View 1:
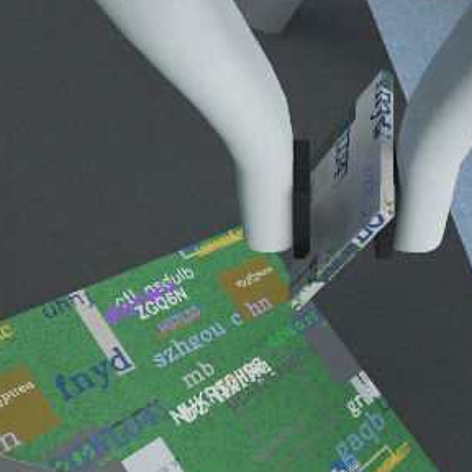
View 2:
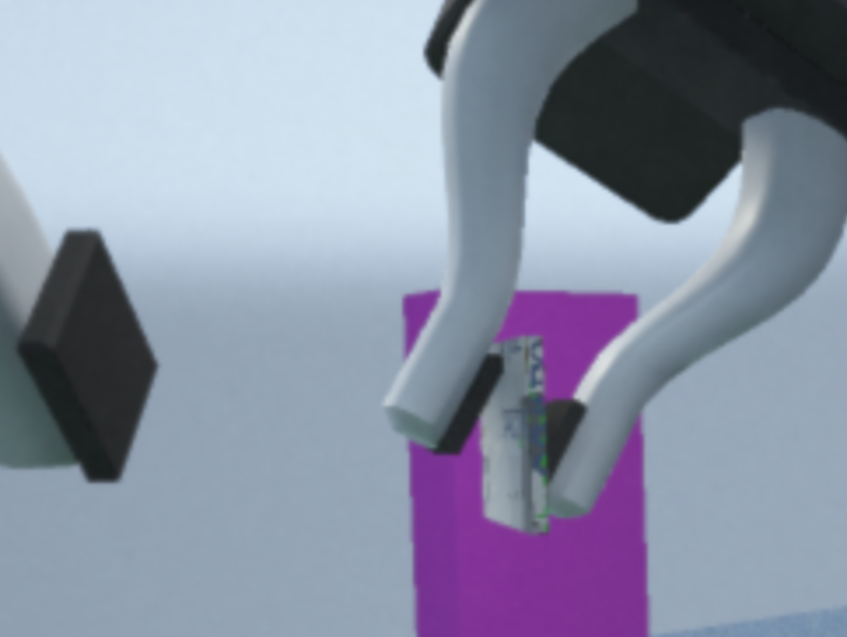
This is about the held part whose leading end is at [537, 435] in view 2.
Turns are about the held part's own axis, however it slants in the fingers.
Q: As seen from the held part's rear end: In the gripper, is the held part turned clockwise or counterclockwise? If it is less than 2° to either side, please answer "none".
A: Clockwise
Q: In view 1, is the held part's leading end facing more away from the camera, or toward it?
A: Away
